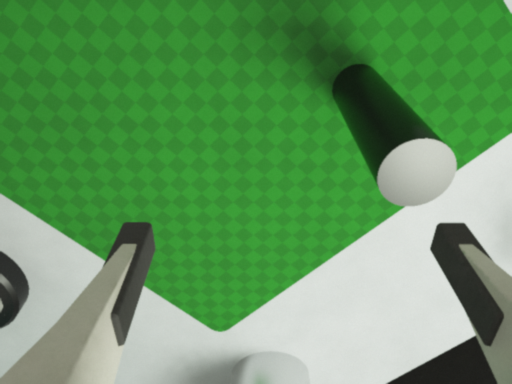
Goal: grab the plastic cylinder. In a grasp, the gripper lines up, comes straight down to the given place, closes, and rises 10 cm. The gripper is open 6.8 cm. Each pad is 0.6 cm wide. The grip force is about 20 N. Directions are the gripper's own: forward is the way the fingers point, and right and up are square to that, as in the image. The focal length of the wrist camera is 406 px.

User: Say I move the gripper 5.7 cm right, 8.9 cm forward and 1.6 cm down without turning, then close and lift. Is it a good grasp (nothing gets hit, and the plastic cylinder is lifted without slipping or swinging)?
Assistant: Yes.

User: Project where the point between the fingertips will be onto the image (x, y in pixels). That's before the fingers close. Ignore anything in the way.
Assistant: [401, 142]

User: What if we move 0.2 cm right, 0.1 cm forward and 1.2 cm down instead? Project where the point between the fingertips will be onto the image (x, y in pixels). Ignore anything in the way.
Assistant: [299, 268]

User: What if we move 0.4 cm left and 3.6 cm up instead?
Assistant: [284, 90]

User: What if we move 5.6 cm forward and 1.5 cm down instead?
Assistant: [279, 175]

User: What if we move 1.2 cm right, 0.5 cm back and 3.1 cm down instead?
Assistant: [333, 336]
